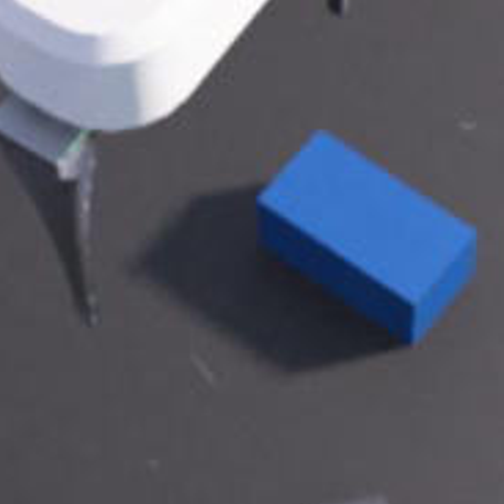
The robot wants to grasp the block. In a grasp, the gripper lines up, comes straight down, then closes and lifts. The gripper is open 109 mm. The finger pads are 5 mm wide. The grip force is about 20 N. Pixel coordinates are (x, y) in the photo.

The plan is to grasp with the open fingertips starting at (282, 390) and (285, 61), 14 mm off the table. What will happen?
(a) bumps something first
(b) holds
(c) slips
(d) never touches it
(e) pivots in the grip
c
